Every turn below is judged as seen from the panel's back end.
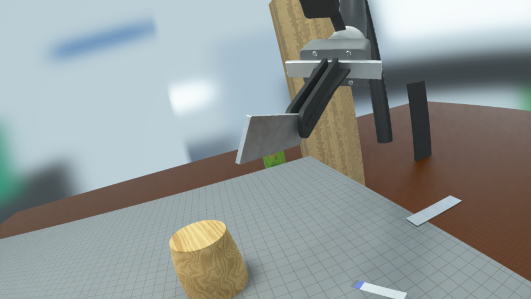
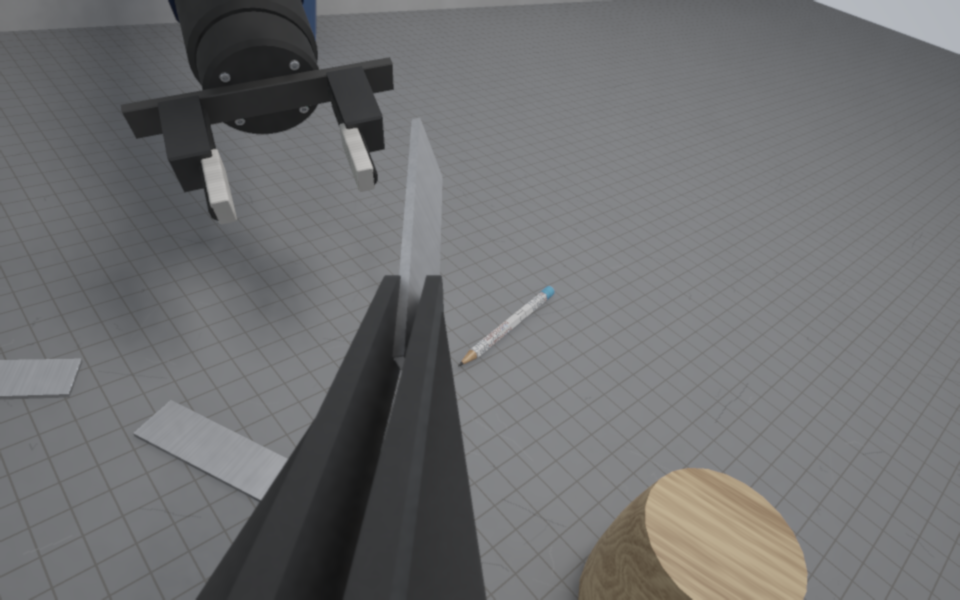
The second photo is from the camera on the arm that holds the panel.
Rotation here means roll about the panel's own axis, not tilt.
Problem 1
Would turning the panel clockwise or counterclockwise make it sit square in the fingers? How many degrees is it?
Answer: 14° clockwise
